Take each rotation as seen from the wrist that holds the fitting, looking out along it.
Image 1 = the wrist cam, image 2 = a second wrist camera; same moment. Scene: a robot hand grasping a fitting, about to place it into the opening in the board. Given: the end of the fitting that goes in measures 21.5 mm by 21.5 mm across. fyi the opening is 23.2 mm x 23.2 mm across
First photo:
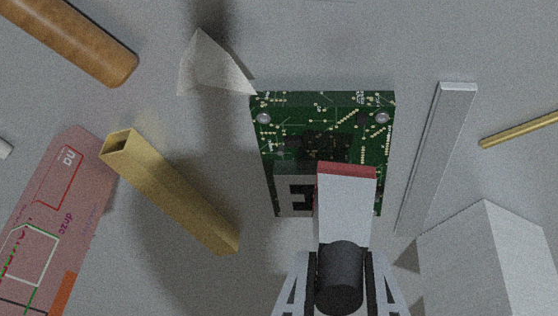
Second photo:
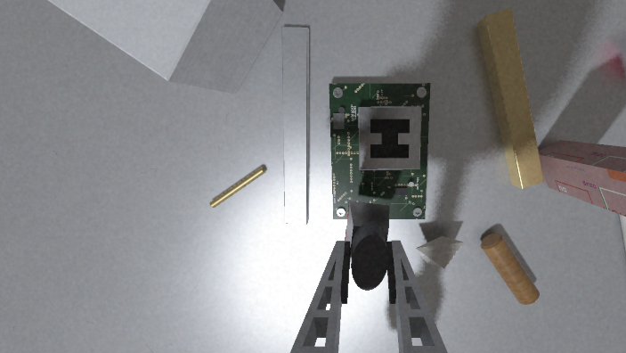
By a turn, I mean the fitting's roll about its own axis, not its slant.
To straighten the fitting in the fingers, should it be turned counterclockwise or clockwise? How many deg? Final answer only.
7.4° counterclockwise
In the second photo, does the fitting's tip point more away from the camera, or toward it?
Away
